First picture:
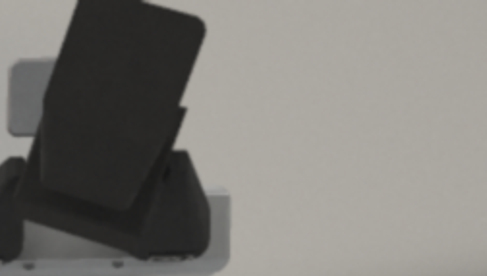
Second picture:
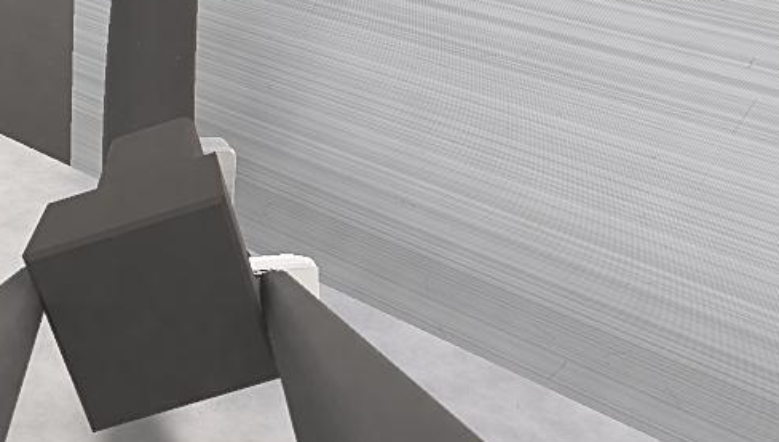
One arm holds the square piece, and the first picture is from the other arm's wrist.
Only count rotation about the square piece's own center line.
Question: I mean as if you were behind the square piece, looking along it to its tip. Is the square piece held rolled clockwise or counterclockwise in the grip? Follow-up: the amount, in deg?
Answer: 19 deg counterclockwise
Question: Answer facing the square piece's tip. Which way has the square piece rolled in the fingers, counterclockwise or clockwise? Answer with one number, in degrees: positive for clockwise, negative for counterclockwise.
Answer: 19
